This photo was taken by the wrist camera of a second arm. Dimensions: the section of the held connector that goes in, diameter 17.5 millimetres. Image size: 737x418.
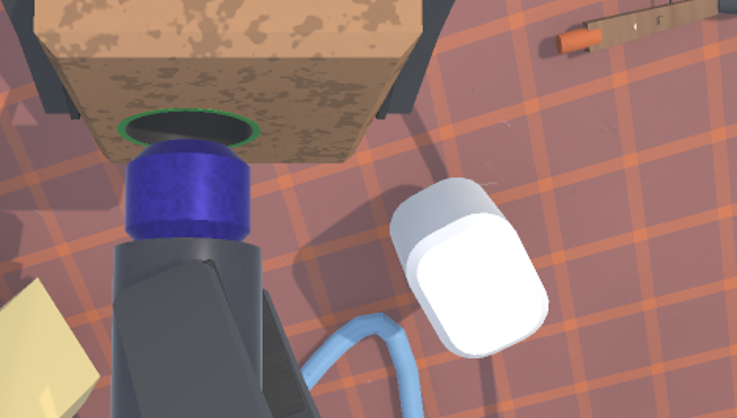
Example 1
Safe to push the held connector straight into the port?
Yes. It's lined up and straight, so slide it straight in.
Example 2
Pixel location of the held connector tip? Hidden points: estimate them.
(188, 152)
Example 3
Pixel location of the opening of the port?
(189, 131)
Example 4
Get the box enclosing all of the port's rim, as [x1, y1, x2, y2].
[124, 110, 252, 149]
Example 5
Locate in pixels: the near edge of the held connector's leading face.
(188, 139)
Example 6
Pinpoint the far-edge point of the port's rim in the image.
(189, 149)
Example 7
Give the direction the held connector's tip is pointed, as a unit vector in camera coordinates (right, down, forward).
[0.00, -1.00, 0.10]
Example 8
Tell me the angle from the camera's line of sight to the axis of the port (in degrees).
73.0
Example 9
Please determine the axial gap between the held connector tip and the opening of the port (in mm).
3
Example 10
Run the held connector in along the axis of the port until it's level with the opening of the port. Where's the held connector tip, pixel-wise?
(188, 131)
